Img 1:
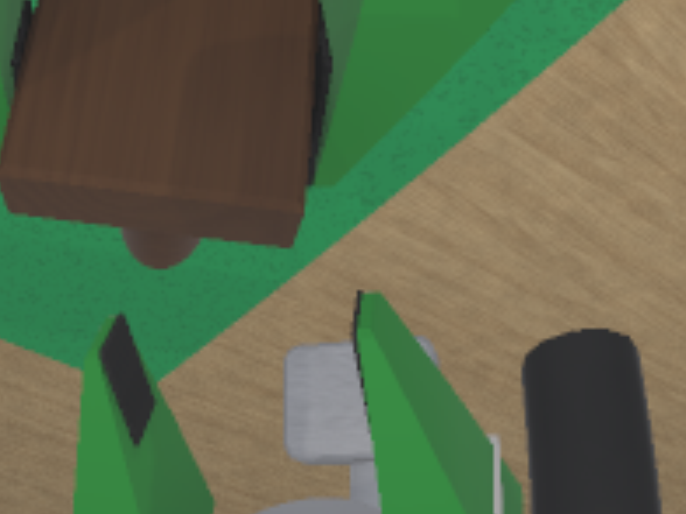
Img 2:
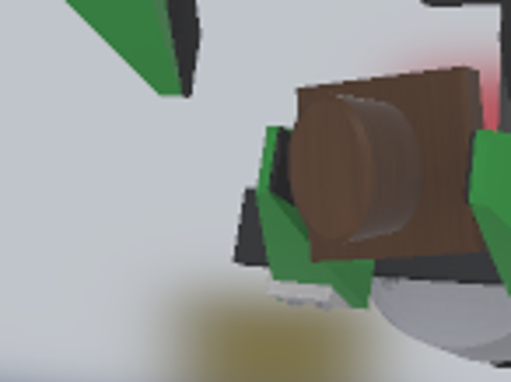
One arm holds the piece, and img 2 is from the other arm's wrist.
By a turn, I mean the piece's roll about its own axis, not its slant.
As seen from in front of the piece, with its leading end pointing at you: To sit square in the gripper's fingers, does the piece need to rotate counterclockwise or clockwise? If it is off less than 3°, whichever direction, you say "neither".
Clockwise
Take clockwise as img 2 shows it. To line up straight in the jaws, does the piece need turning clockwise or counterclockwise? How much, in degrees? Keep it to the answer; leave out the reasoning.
7.1° clockwise
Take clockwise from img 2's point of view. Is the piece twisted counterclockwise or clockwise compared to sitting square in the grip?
Counterclockwise
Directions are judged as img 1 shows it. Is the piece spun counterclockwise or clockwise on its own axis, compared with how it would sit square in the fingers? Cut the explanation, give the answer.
Clockwise
